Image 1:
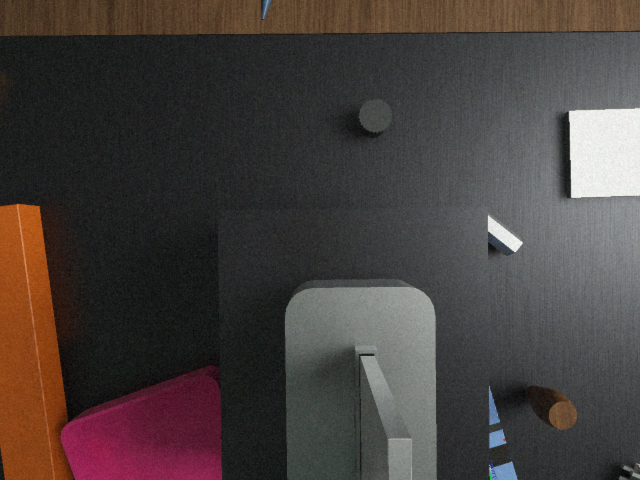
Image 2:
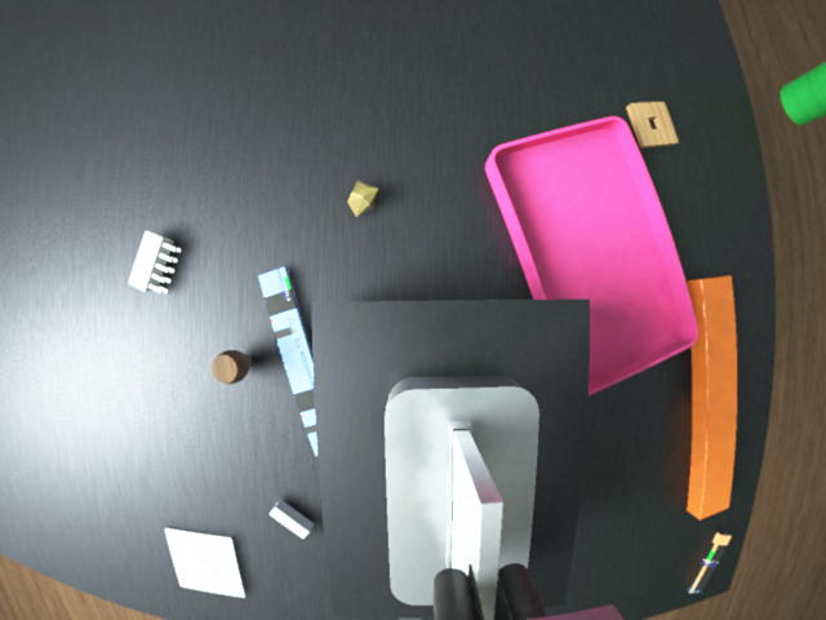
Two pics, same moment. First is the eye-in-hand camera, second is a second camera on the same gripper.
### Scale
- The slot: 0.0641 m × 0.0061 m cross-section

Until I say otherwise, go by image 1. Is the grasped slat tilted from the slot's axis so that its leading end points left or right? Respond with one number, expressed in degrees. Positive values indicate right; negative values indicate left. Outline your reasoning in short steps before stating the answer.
Leading end at [368, 437]
20 mm back along its center line: [375, 468]
If it were straight, that would be at [375, 467]
The difference has a component of 0.2 px left
At about 2.97 px/mm, that's 0.2 / 2.97 = 0.1 mm
Its back end leans asin(0.1 / 20) = 0° that way
=> 0

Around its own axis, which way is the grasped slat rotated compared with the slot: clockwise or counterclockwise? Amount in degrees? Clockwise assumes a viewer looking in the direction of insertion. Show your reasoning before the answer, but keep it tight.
Across its leading end, its midline runs from [361, 437] to [375, 437]
Matched to the slot, that would run from [361, 437] to [375, 437]
So it's rolled about 0°
=> 0 degrees
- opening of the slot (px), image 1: [367, 435]
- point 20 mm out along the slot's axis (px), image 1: [374, 465]
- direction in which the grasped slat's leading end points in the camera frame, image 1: [0.00, -0.02, 1.00]
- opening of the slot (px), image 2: [459, 505]
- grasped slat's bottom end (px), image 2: [459, 506]
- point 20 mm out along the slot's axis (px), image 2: [465, 529]
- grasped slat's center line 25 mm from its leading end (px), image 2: [468, 538]
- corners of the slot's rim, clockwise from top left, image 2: [452, 429], [469, 428], [465, 569], [450, 570]
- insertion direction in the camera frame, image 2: [-0.01, -0.01, 1.00]
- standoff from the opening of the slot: 1.5 mm
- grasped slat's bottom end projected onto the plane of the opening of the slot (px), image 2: [459, 505]
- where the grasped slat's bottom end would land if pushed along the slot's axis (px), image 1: [367, 435]
